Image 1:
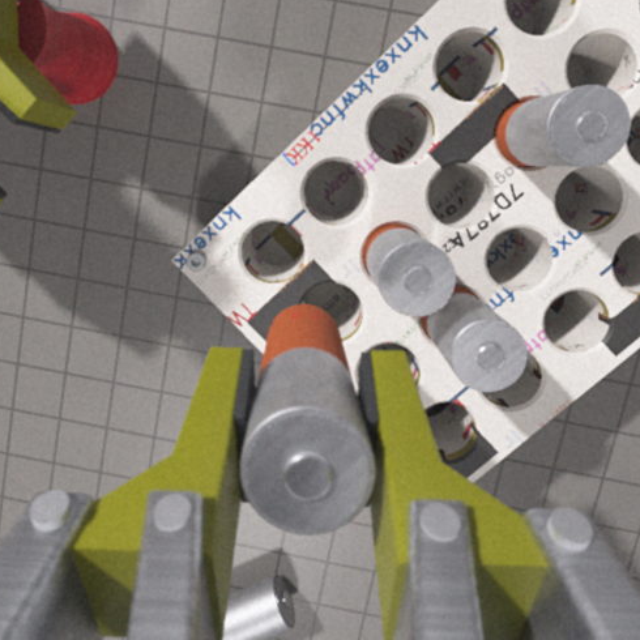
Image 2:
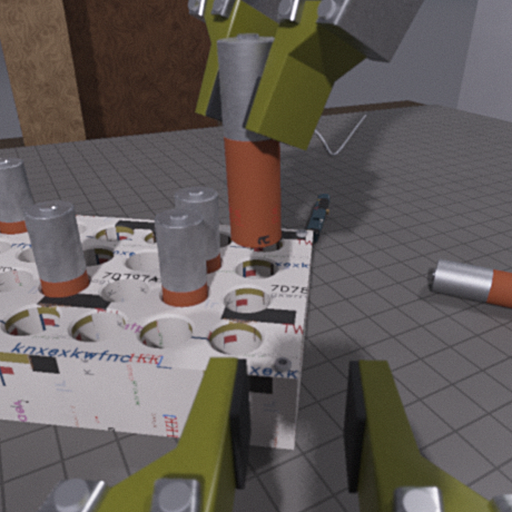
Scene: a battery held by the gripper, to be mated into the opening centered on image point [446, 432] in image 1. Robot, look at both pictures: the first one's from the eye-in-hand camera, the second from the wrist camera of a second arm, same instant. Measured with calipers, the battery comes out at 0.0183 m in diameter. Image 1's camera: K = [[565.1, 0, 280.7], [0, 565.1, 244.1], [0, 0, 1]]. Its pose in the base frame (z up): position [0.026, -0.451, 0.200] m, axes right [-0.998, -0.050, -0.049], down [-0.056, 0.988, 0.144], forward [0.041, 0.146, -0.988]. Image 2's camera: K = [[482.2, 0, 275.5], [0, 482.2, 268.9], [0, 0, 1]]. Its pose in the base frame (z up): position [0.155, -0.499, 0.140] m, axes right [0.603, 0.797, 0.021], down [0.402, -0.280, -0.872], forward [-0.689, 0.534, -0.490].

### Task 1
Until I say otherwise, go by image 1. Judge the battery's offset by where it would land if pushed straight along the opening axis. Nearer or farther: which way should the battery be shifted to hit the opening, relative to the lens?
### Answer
Farther
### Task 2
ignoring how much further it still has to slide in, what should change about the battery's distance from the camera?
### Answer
make it farther
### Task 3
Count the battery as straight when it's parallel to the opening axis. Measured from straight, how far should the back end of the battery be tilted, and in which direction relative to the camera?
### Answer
2°, away from the camera
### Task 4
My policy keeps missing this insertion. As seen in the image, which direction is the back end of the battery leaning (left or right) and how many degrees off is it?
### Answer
Right, 2 degrees
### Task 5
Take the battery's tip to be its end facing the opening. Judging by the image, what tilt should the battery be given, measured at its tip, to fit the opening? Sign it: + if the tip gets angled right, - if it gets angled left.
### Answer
2°
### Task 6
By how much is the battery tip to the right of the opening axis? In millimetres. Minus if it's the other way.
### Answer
-29
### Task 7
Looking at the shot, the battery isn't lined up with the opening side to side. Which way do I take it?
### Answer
Right
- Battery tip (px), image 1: (303, 340)
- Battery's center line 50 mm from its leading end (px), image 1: (306, 425)
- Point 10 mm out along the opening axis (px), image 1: (454, 449)
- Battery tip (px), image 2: (256, 237)
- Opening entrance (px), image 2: (263, 242)
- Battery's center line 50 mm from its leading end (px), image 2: (250, 92)
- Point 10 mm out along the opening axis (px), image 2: (263, 224)
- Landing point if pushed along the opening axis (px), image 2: (256, 308)
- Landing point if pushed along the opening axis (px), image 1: (304, 308)
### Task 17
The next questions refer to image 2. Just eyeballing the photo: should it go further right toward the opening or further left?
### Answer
It should go further right.
